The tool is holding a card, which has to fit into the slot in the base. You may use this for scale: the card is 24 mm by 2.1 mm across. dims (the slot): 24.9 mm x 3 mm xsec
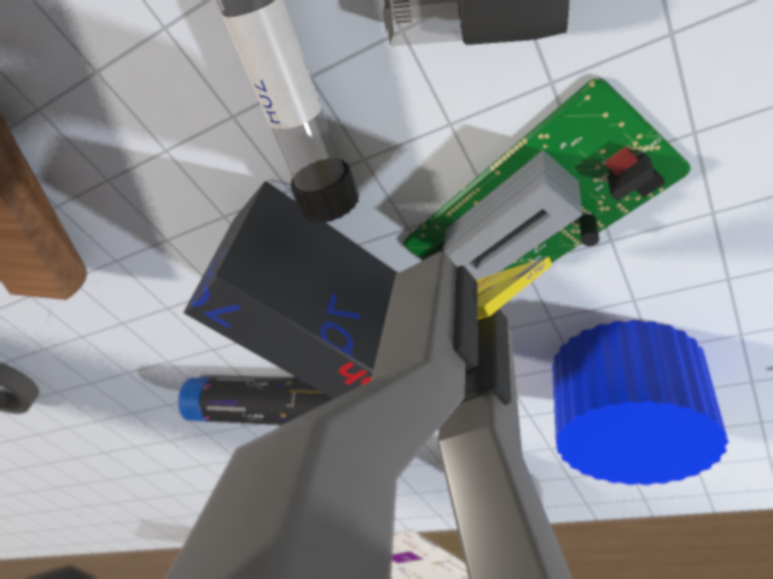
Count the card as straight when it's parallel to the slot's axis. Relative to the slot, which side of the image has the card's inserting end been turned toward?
Right
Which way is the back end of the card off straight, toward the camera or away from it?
Toward the camera, by 24.0°.
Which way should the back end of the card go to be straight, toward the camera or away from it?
Away from the camera, by 24.0°.
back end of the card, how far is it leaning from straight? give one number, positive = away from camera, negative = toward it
-24.0°
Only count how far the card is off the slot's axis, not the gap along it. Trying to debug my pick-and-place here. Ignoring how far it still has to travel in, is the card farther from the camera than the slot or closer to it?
Farther
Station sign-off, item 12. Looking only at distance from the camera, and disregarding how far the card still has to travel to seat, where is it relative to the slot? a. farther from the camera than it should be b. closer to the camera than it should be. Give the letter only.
a
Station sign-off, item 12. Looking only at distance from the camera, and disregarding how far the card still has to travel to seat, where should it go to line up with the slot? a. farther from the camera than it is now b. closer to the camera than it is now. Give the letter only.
b
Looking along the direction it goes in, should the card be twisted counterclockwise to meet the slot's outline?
Yes.
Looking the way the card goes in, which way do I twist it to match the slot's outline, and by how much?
Counterclockwise, 14.8°
